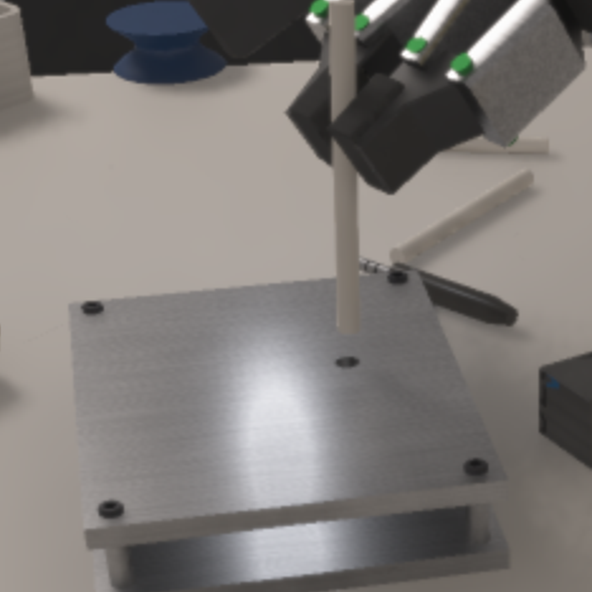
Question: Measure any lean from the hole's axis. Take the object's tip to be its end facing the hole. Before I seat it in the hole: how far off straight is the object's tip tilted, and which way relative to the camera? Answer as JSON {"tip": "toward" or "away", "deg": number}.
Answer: {"tip": "toward", "deg": 3}
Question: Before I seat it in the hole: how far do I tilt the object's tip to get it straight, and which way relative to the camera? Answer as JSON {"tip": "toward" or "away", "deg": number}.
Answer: {"tip": "away", "deg": 3}
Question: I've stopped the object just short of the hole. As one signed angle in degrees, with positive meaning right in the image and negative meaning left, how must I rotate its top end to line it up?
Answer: -3°
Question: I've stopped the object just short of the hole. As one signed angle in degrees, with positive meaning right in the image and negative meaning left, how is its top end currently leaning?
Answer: 3°
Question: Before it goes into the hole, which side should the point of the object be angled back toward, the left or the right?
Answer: It should be angled back toward the right.
